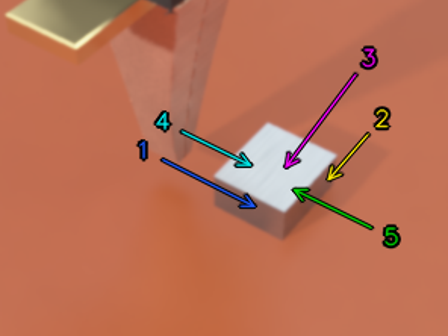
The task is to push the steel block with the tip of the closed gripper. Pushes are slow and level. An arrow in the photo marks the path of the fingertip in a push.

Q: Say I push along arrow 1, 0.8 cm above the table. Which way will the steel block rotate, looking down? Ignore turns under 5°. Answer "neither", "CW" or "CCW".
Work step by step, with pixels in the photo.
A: The push goes from (162, 159) to (254, 206).
In the photo, it goes mostly right.
The center of mass is at (275, 180).
The push's line passes below the center of mass.
Pushing right, below the center of mass, turns it counterclockwise.
Answer: CCW
